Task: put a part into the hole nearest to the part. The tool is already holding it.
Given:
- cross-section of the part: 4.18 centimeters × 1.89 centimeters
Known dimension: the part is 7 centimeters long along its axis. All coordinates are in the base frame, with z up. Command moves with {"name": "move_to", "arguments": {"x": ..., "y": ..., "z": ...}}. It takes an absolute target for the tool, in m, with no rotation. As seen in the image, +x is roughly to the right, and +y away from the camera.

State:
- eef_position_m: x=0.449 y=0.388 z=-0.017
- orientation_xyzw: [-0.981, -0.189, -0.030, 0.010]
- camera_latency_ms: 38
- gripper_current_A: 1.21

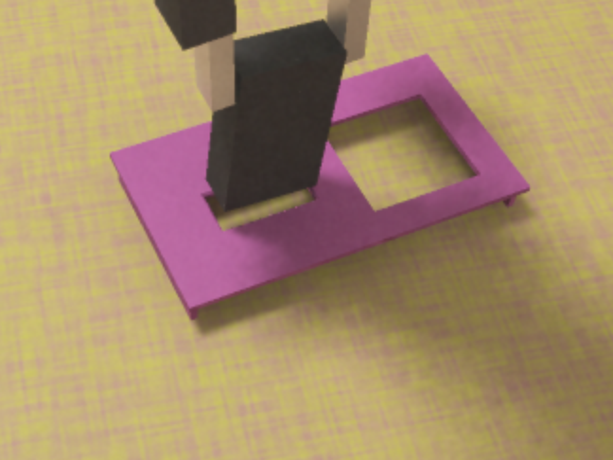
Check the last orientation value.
[-0.981, -0.189, -0.030, 0.010]
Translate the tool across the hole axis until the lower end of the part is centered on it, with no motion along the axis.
{"name": "move_to", "arguments": {"x": 0.449, "y": 0.388, "z": -0.017}}
